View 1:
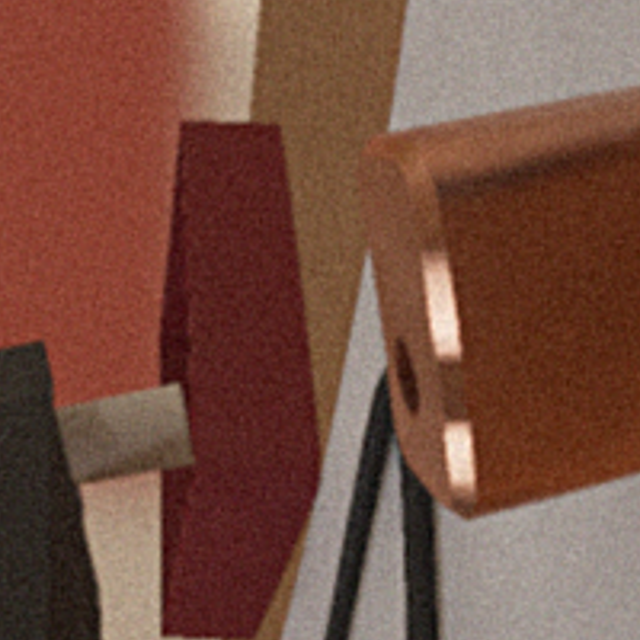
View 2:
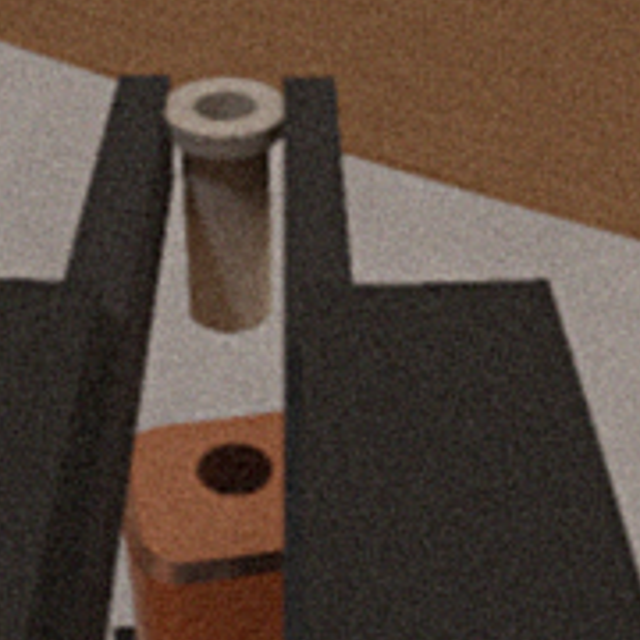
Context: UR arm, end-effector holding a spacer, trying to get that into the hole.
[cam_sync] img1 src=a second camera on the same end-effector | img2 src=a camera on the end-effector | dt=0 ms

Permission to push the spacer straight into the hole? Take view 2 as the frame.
Yes. It's lined up and straight, so guide it straight in.
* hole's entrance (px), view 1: (406, 377)
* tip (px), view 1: (186, 423)
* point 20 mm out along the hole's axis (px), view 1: (193, 422)
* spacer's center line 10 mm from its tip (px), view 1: (77, 444)
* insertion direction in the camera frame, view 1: [0.98, -0.20, -0.06]
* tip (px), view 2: (230, 307)
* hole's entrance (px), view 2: (234, 469)
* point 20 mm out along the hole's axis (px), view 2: (230, 314)
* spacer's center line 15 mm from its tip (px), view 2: (226, 164)
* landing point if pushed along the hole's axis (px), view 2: (234, 468)
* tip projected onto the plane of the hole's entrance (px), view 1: (406, 376)
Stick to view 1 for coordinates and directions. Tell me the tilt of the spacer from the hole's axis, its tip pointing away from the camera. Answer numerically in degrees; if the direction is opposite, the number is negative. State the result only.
-0.4
